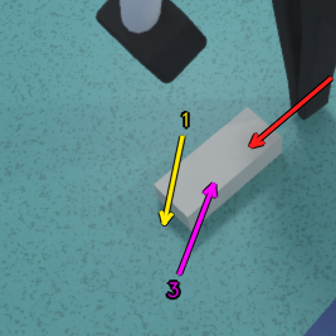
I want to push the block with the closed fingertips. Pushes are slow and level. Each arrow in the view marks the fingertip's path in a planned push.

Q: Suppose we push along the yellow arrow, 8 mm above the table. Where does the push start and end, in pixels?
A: From (182, 137) to (164, 223)

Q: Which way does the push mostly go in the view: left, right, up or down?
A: down

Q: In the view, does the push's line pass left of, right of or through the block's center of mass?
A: Left of it

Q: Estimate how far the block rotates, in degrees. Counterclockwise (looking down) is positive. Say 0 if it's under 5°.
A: 25
